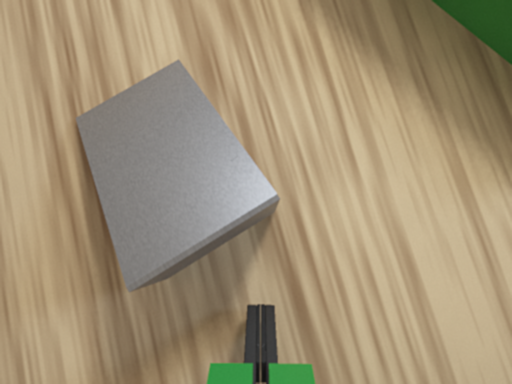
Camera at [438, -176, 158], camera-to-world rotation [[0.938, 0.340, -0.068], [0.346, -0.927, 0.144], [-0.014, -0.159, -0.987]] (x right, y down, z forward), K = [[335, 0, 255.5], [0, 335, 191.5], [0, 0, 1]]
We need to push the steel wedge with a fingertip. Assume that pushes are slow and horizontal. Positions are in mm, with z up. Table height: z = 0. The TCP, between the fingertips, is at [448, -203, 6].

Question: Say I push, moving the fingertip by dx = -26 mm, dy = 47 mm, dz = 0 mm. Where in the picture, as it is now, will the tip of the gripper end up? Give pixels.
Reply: [242, 191]

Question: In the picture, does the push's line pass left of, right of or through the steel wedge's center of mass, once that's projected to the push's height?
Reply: Right of it

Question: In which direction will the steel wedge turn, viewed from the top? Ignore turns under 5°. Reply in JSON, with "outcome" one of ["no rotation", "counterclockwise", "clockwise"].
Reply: {"outcome": "counterclockwise"}
